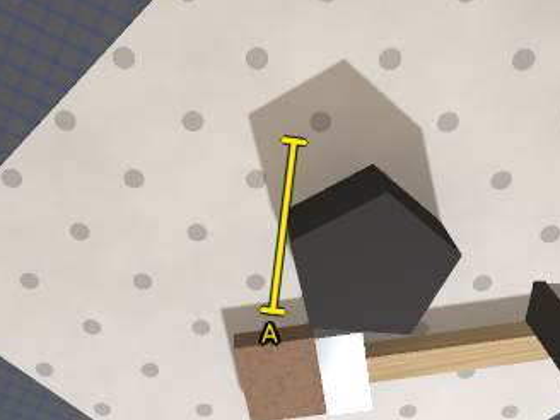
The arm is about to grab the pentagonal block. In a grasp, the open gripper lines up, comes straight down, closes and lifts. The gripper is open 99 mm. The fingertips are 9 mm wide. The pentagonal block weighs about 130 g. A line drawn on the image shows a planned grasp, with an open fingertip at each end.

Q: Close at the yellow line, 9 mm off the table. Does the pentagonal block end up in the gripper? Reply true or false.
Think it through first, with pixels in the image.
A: Open fingertips: (272, 310) and (294, 141)
Way in: clear.
The fingers overlap it by 23 mm from their tips.
They only catch its edge, so the first finger pushes it aside.
Answer: false
